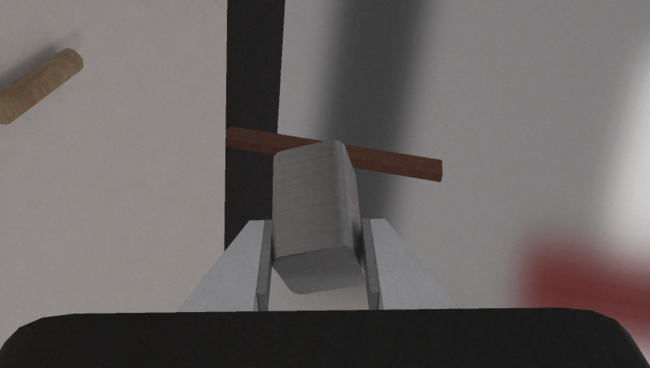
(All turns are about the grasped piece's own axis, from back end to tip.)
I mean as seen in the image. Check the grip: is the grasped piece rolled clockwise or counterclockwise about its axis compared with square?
Counterclockwise
